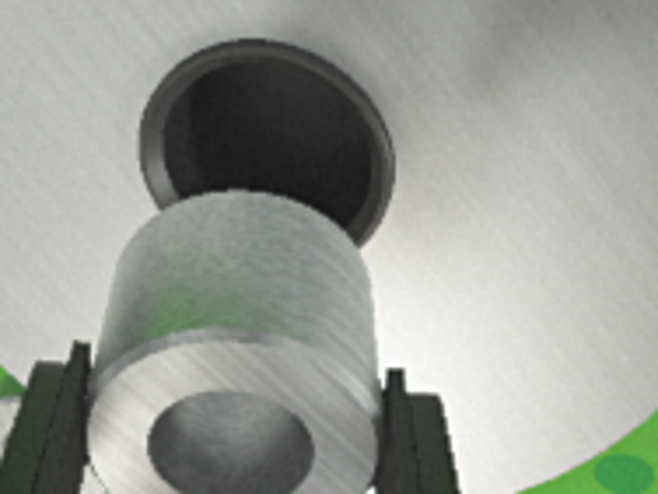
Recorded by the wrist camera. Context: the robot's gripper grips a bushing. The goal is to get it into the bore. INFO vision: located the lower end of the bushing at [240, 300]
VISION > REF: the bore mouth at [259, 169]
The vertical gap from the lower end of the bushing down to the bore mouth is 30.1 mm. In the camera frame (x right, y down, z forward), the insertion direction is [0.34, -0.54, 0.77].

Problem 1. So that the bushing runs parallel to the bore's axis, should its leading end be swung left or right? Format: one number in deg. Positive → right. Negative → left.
13

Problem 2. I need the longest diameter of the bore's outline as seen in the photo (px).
218 px

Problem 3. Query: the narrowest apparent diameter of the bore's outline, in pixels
183 px

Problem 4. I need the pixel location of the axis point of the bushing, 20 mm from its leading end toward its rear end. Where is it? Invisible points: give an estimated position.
[231, 423]

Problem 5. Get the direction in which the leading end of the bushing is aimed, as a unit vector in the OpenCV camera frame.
[0.11, -0.59, 0.80]

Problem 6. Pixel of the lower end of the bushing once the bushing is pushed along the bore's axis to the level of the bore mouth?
[300, 175]

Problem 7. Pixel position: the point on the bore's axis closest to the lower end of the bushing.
[193, 292]

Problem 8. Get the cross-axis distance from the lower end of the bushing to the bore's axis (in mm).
6 mm
